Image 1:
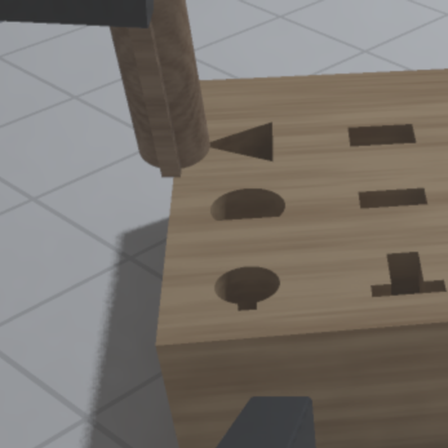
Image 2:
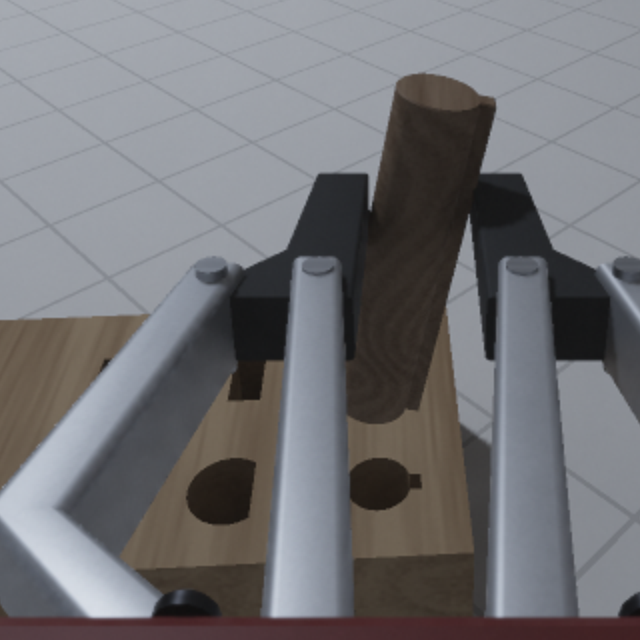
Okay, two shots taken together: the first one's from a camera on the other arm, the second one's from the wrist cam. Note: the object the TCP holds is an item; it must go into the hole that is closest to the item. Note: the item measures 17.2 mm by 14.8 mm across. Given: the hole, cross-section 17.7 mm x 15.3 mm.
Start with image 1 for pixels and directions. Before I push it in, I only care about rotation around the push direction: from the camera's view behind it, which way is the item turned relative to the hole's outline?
Clockwise
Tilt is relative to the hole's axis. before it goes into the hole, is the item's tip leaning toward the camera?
no
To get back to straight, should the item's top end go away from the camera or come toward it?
Away
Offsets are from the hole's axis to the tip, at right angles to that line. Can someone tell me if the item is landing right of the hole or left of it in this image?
It's landing left of it.
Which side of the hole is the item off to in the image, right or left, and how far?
Left, 10.5 mm
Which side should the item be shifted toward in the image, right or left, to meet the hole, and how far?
Right, 10.5 mm
